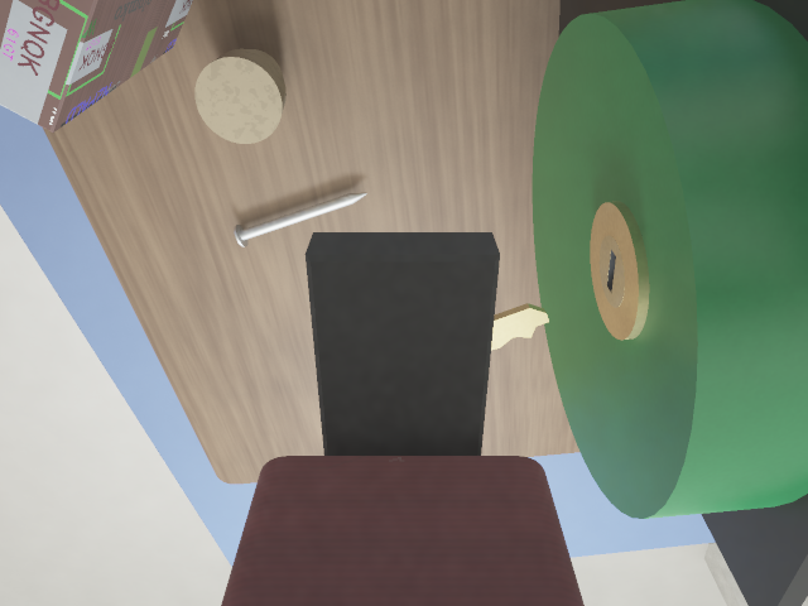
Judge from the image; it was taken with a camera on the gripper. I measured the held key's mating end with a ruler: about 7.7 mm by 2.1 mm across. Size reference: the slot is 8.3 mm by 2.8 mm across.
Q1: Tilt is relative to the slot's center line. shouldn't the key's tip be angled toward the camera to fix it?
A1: no
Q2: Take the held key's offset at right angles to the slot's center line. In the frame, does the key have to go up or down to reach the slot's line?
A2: It has to go up in the frame.
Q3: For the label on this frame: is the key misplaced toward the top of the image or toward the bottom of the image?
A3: Bottom
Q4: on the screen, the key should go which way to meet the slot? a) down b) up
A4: b
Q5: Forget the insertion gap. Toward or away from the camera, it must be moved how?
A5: Toward the camera
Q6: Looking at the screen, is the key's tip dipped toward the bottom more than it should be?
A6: No
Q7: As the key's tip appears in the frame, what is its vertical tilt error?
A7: Tip tilted up
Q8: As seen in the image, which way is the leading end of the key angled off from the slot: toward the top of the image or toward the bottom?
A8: top
